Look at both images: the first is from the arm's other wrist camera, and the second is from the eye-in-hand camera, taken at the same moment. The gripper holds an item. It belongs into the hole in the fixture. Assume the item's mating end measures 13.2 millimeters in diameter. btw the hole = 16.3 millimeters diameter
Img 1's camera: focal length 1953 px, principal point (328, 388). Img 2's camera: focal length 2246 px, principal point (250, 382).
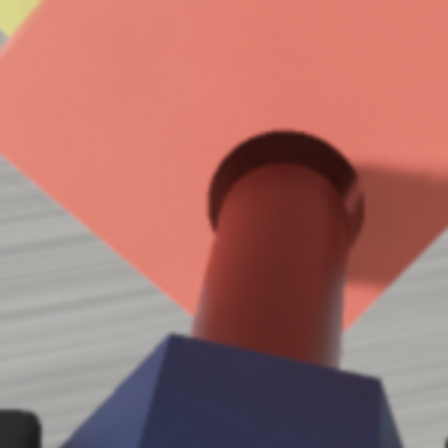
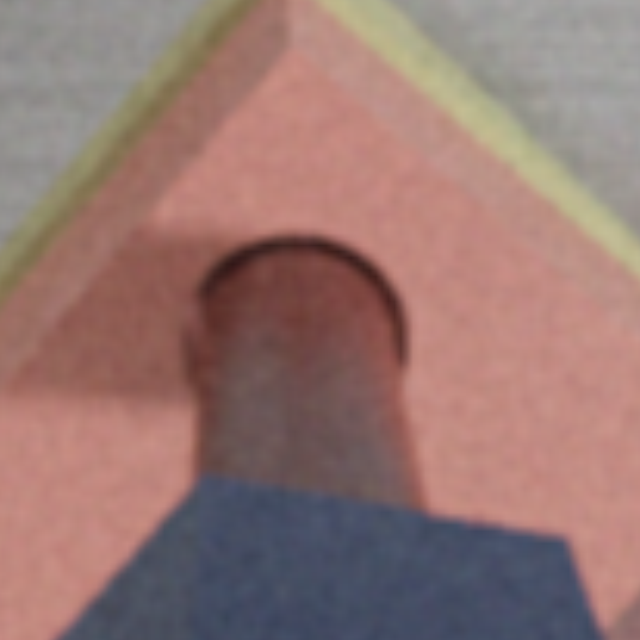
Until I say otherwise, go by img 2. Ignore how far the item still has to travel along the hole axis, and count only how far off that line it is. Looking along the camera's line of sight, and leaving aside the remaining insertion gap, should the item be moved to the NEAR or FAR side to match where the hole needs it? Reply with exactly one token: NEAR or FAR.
FAR

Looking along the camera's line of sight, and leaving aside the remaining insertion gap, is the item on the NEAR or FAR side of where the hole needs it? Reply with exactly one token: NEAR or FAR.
NEAR

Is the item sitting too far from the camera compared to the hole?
No
